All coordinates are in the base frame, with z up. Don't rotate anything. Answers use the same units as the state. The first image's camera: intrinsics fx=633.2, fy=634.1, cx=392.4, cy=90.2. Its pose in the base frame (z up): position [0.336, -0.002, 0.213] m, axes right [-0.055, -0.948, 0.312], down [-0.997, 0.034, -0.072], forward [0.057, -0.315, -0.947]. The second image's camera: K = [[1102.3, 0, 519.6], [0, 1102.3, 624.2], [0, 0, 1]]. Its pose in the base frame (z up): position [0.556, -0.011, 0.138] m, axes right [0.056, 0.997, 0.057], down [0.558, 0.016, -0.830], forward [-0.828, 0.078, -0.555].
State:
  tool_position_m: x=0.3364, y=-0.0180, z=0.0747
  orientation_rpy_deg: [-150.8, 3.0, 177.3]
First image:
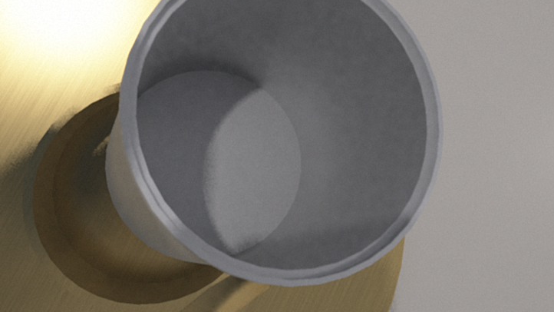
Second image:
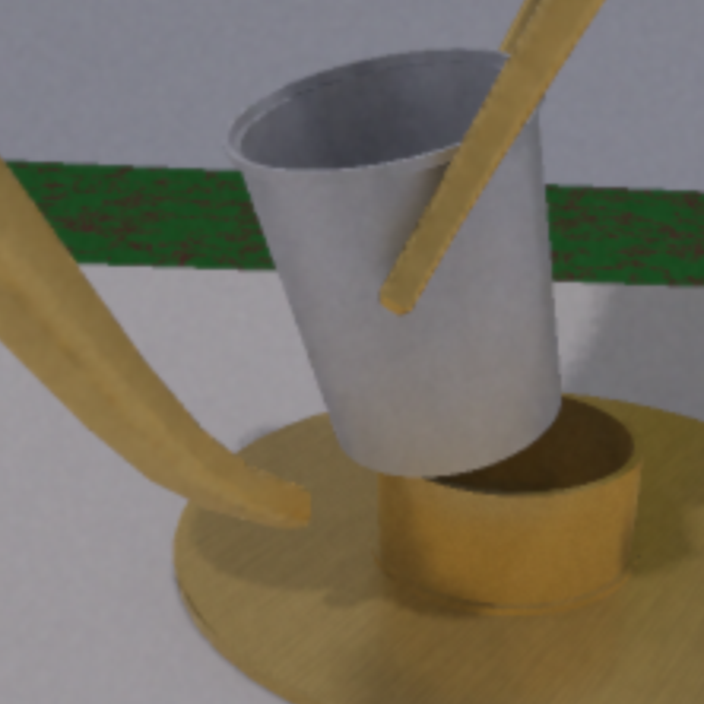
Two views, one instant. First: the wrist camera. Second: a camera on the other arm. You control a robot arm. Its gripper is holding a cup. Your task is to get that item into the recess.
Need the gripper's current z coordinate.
0.0747 m
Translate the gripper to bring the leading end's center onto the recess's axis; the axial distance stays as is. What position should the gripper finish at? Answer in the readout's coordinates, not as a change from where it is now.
x=0.3287, y=-0.0034, z=0.0747
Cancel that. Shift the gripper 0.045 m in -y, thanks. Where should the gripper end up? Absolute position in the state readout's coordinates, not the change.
x=0.3364, y=-0.0630, z=0.0747
